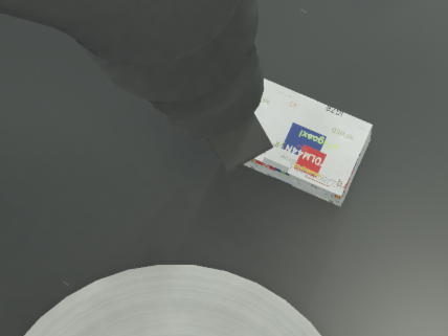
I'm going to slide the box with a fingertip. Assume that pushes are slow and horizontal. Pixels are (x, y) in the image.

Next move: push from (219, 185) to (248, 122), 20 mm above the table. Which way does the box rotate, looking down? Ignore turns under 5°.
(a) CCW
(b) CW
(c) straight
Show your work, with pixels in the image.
In the image, it goes mostly up.
The center of mass is at (297, 141).
The push's line passes left of the center of mass.
Pushing up, left of the center of mass, turns it clockwise.
Answer: b
